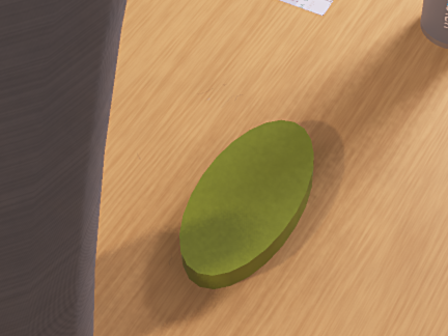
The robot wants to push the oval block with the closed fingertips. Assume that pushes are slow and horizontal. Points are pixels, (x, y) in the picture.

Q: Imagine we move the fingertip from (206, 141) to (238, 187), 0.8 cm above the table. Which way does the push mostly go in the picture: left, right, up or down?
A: down

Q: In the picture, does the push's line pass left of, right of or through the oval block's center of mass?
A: Through it

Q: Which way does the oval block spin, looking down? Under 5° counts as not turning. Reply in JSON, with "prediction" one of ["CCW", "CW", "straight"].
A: {"prediction": "straight"}
